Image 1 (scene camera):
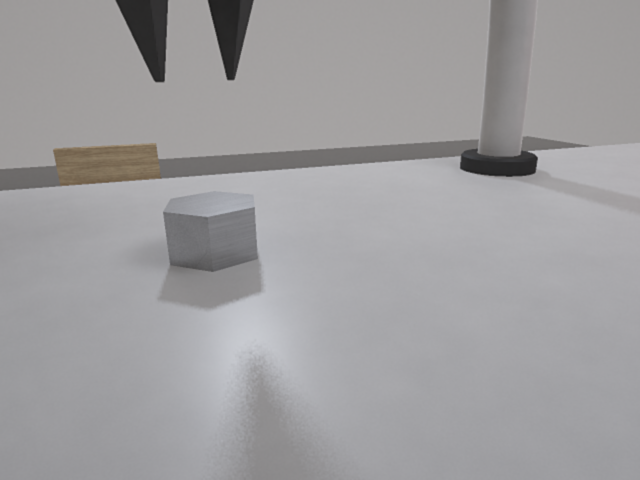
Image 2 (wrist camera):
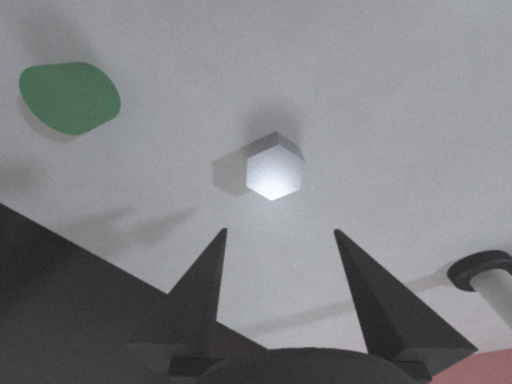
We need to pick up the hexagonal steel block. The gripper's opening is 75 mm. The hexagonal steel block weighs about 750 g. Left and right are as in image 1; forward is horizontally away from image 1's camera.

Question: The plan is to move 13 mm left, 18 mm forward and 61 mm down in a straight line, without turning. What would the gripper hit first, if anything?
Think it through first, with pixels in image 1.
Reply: Path of the gripper's tip: [200, 81] to [197, 175]
Height above the table: 110 mm to 50 mm
Nothing is in the way.
Answer: Nothing
